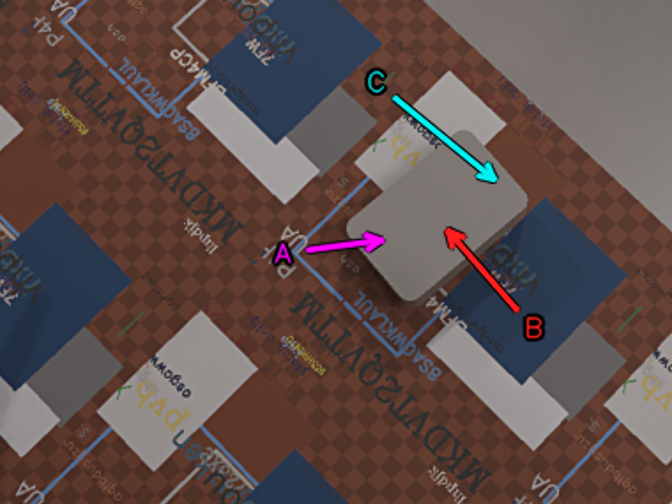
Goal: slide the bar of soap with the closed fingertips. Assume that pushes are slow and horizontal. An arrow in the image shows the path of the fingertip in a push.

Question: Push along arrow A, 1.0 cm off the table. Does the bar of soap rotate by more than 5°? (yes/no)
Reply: no
